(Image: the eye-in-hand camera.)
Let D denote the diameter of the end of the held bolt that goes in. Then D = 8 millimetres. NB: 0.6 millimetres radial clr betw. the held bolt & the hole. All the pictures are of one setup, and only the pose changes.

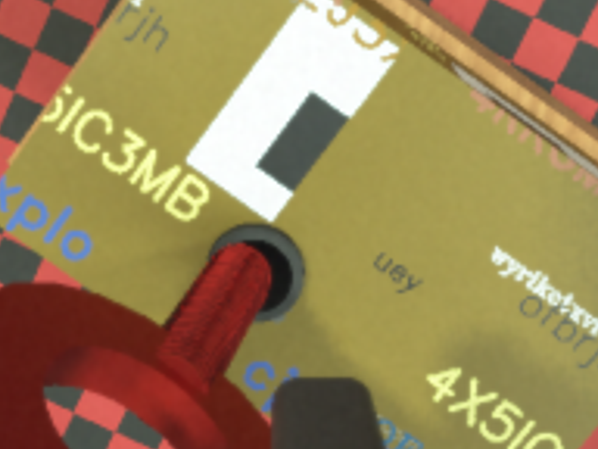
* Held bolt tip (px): [239, 274]

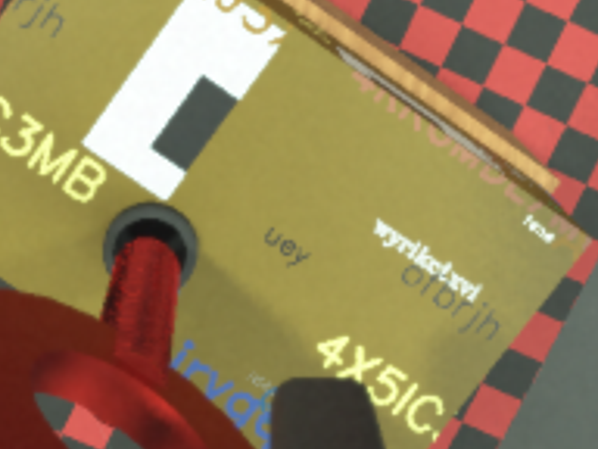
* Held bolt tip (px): [146, 269]

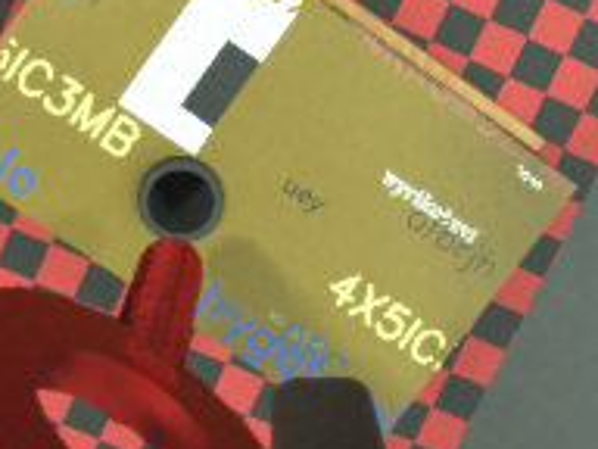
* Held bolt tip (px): [171, 267]

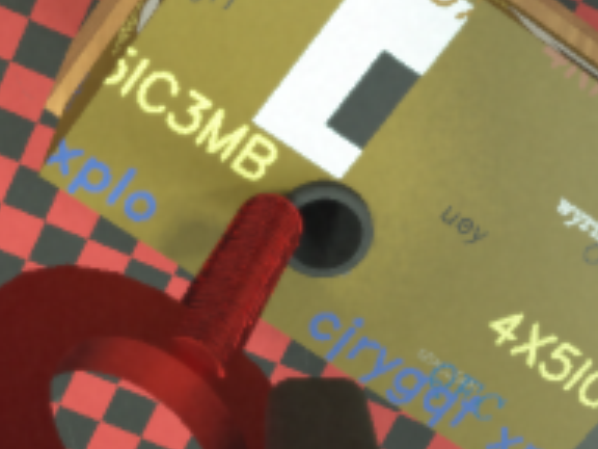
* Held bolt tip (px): [270, 222]
